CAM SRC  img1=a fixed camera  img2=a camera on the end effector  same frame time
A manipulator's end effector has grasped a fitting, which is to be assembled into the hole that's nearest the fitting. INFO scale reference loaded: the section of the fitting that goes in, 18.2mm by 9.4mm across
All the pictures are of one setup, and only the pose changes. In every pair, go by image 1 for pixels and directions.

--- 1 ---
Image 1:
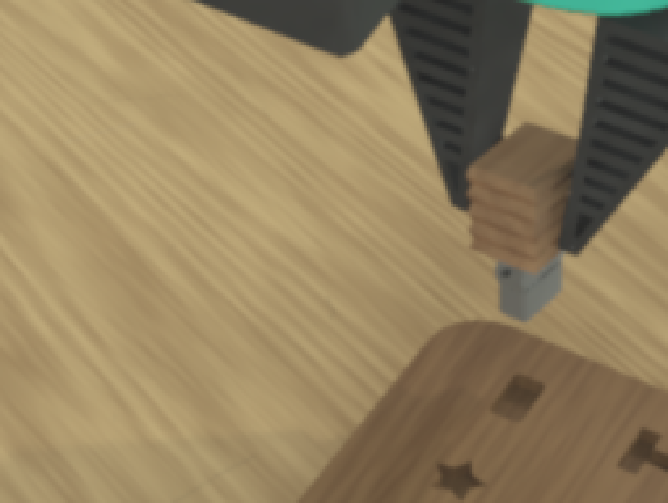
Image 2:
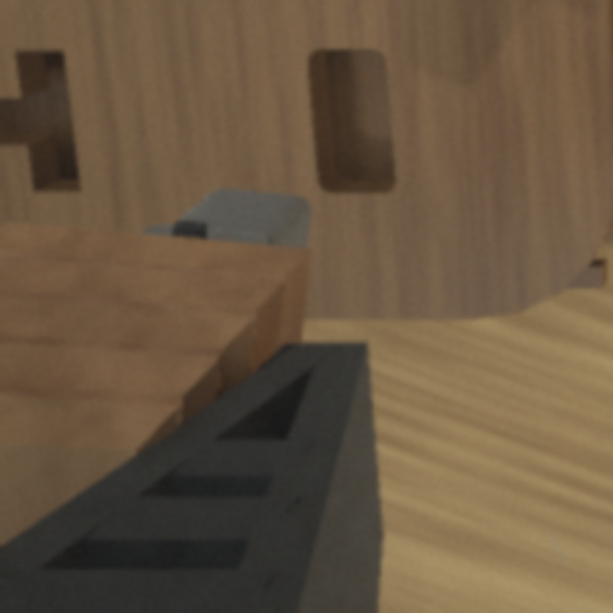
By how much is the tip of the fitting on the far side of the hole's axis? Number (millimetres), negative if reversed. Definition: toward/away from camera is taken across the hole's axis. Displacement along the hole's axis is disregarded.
7.6

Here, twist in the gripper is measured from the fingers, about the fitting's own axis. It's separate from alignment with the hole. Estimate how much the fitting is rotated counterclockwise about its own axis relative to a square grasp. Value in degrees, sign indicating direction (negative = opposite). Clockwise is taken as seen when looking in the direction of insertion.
-10.0

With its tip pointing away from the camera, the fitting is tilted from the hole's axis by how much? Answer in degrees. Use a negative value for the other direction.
-2.6

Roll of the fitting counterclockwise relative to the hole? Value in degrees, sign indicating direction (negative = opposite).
-10.1

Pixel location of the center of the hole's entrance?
x=517, y=397

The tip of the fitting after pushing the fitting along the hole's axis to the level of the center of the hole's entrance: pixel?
x=514, y=378

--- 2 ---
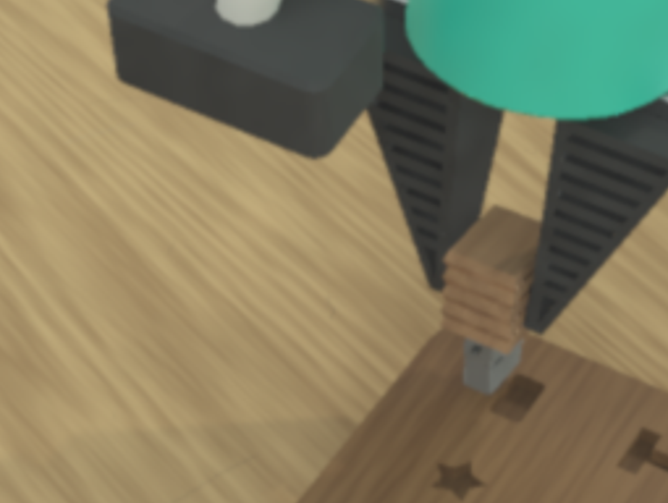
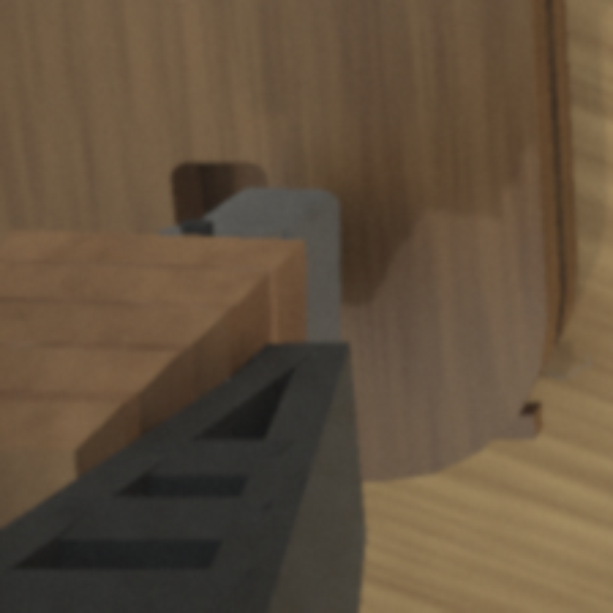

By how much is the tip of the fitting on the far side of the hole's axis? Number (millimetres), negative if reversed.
3.3

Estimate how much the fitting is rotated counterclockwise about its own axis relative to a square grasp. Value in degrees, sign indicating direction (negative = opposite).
-4.0

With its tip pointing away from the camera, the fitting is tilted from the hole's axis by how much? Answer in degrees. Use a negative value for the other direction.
-1.2

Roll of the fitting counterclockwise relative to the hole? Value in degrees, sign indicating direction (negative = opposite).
-4.0

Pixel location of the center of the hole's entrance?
x=517, y=397

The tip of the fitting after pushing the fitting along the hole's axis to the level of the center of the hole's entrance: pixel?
x=489, y=384
